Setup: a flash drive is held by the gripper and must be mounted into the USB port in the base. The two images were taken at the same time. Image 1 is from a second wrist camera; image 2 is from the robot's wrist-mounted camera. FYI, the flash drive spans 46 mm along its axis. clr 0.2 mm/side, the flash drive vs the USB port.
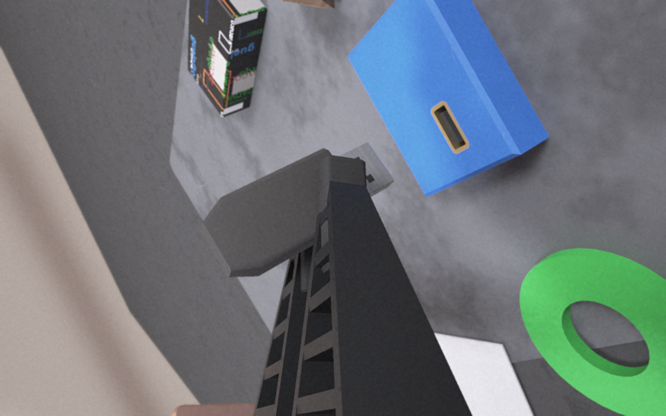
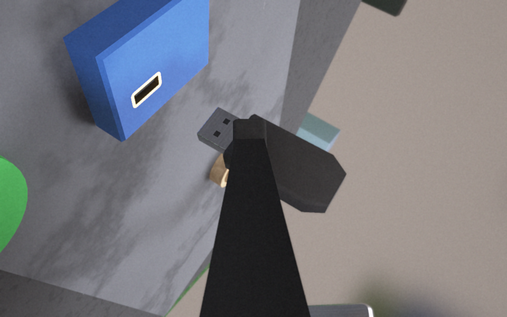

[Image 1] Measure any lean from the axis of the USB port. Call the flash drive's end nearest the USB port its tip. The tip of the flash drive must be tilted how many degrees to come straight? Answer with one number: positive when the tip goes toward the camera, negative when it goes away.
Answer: -3°
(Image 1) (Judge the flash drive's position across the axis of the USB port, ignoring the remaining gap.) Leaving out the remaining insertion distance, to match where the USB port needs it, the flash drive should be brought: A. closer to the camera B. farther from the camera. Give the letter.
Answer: A
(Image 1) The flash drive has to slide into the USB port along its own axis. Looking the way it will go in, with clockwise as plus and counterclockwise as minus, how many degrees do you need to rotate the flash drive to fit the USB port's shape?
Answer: +10°
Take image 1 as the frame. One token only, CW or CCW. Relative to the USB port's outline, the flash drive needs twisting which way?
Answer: CW
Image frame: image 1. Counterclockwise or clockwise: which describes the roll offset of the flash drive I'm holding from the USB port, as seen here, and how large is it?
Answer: Counterclockwise, 10°.
